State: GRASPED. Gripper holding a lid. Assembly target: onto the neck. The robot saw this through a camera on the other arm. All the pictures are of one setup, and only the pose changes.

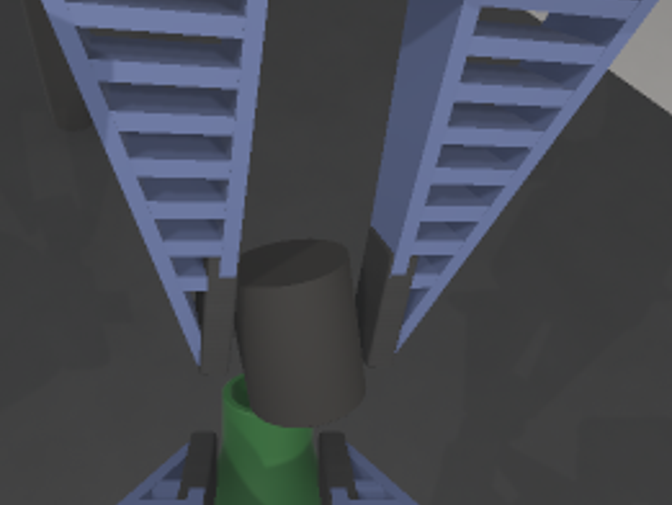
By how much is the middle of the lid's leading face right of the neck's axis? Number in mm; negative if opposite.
8.2

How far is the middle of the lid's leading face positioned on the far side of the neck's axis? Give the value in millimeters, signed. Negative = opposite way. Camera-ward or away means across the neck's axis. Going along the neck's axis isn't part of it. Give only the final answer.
-4.4

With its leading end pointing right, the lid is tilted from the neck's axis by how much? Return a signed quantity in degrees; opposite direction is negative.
9.3

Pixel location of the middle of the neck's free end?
(267, 390)

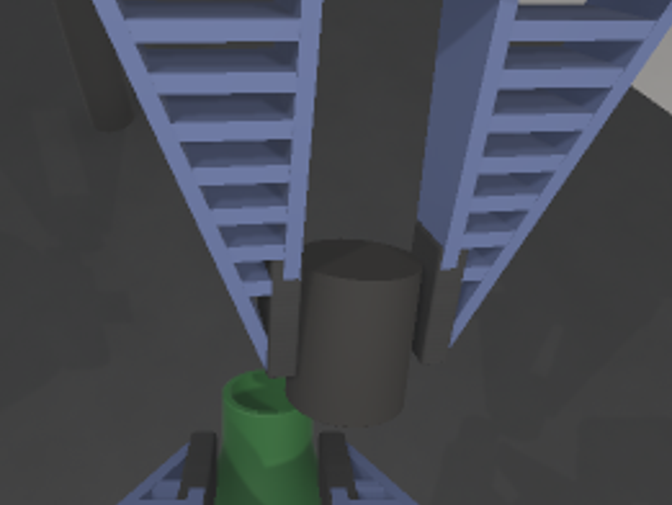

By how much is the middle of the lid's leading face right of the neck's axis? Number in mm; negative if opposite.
15.6

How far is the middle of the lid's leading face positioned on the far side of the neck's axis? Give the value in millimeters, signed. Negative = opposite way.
-5.0

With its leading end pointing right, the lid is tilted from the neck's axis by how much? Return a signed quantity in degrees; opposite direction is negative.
-2.7

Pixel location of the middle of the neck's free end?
(267, 390)

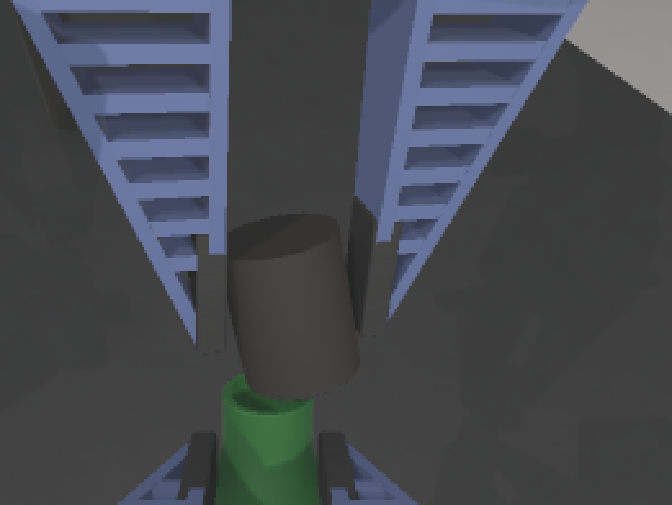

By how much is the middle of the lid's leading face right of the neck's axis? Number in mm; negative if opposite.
7.1

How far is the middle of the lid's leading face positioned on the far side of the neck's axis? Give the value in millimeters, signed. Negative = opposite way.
-1.9

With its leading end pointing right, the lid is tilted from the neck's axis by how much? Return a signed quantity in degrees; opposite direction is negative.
10.7

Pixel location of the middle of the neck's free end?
(267, 390)

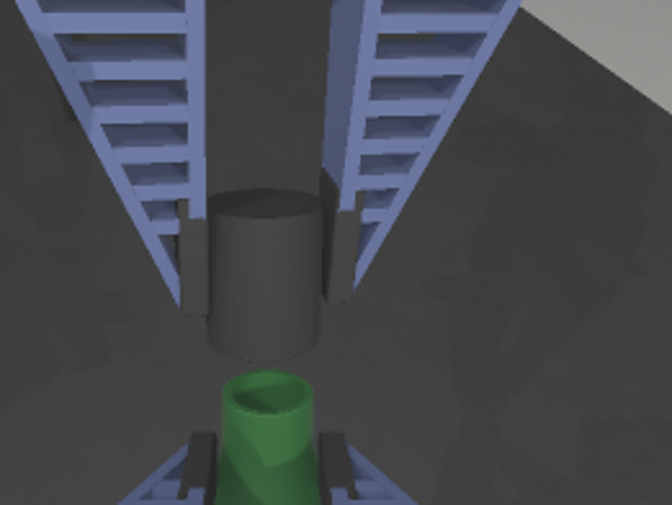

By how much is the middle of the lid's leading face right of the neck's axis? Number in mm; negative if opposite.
-0.9

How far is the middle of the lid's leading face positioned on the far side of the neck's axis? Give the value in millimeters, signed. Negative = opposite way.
4.2

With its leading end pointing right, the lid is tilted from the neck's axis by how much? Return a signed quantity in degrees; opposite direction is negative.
0.0

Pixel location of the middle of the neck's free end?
(267, 390)

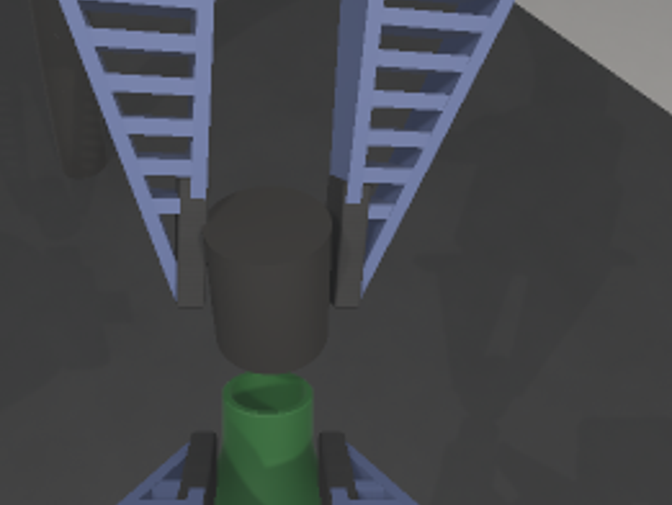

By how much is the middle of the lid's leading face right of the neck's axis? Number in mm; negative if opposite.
0.9

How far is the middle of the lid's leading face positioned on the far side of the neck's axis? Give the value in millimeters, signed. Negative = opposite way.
5.3

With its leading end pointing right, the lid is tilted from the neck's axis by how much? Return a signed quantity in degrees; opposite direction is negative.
2.0

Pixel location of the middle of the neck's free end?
(267, 390)

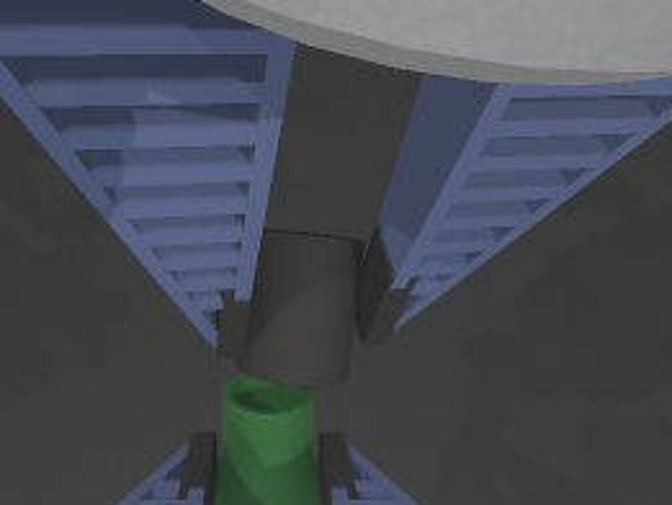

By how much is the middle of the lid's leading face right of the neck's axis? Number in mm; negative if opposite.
4.9

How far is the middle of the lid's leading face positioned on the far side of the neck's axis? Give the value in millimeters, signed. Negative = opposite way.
1.2

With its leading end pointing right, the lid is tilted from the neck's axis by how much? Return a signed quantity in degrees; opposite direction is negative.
-5.9

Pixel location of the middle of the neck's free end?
(267, 390)

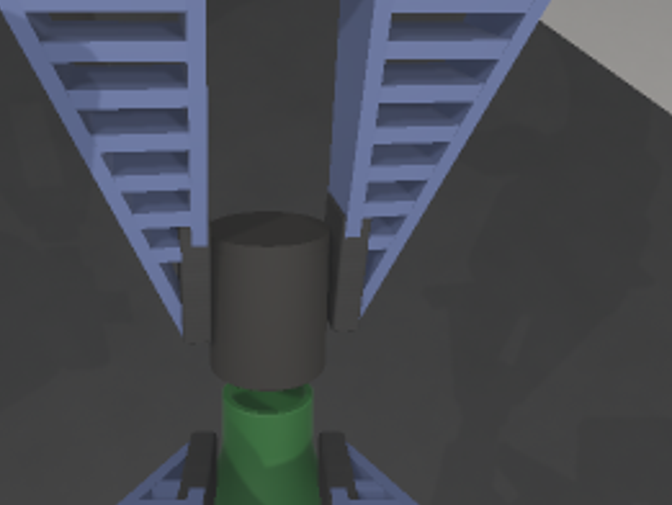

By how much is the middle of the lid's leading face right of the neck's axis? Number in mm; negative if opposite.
0.0

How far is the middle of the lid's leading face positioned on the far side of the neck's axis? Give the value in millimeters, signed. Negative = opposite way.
0.0

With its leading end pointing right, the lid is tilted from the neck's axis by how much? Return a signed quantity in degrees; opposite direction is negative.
0.0

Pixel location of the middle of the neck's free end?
(267, 390)

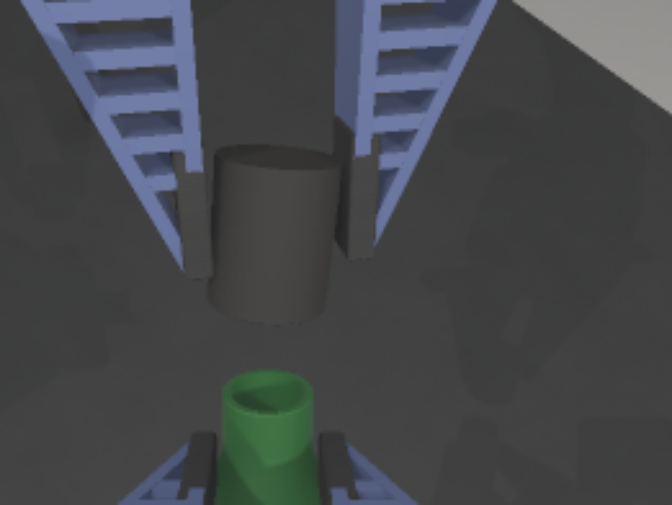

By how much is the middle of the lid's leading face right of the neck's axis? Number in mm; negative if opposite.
-0.3

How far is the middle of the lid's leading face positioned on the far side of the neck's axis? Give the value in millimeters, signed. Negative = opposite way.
0.3

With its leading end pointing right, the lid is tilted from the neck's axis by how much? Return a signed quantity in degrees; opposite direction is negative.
-4.5

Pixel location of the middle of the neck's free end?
(267, 390)
